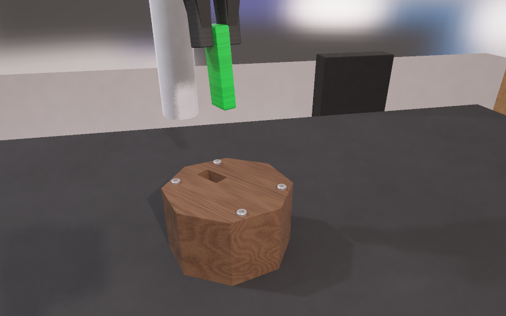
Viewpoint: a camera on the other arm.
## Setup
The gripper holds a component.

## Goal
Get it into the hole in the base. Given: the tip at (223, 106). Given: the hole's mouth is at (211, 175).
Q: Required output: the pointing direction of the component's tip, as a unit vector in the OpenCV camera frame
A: [0.07, 0.87, 0.48]

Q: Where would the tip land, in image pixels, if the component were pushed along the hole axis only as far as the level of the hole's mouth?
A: (226, 169)

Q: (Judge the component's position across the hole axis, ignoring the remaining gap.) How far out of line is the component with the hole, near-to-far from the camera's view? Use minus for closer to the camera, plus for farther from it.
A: +8.8 mm

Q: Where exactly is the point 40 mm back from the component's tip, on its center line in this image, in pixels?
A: (216, 38)

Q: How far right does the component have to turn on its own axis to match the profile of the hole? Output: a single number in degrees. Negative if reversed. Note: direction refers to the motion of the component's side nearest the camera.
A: 18

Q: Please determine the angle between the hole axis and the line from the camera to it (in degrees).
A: 63°

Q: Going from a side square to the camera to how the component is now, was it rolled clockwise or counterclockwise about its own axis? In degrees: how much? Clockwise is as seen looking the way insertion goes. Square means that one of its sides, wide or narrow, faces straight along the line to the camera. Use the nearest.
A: Counterclockwise, 27°

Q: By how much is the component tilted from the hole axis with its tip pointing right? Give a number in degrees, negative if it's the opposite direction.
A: 4

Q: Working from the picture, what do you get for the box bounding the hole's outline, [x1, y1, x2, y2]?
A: [196, 169, 227, 183]
